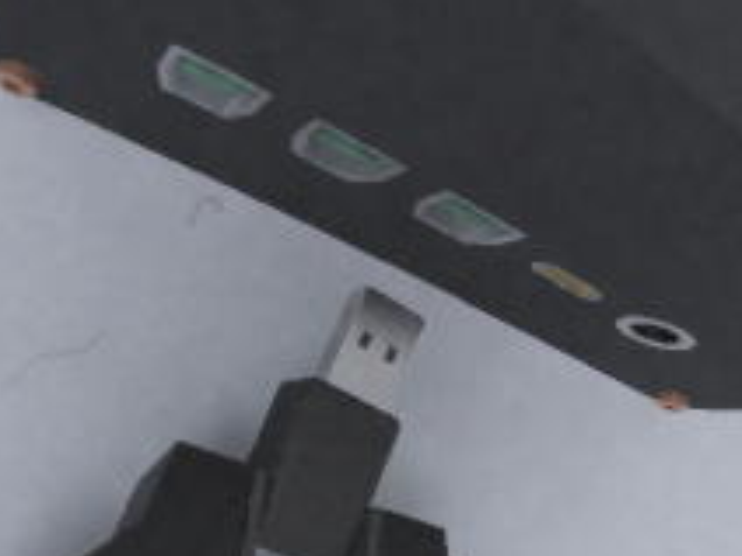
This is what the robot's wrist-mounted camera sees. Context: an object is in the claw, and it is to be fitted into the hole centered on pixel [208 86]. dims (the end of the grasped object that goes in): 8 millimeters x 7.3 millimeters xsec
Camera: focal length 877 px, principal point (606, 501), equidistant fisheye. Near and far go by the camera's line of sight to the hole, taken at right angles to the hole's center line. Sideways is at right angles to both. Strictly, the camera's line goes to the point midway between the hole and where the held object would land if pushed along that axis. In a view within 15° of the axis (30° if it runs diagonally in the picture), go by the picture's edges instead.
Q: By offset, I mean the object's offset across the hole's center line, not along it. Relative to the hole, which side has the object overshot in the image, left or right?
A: Right

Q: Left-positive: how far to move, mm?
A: 26 mm

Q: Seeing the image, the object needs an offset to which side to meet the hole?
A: The left

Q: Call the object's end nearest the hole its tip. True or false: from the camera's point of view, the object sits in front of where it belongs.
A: False

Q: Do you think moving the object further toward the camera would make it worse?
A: No

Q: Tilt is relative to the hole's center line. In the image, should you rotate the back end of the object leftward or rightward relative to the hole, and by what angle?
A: Rightward, 5°

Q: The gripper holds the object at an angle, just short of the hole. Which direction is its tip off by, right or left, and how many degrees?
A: Right, 5 degrees
